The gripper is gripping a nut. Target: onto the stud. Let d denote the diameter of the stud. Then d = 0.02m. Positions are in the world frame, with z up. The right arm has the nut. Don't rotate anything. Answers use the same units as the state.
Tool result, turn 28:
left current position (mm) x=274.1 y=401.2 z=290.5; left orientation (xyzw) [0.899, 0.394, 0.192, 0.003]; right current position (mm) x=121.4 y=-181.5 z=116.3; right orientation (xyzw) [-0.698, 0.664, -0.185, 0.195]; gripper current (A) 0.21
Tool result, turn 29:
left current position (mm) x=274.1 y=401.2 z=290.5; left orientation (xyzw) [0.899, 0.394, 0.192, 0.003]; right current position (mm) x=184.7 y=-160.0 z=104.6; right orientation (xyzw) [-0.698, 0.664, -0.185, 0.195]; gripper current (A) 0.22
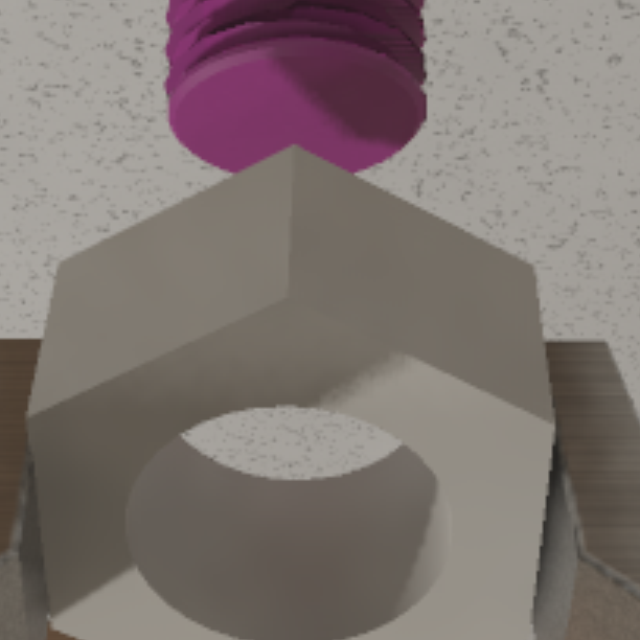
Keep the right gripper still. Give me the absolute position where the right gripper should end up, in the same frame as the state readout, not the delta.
x=184.7 y=-160.0 z=104.6
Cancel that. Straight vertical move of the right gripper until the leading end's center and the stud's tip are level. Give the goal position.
x=184.7 y=-160.0 z=84.7
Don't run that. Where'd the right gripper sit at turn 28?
x=121.4 y=-181.5 z=116.3
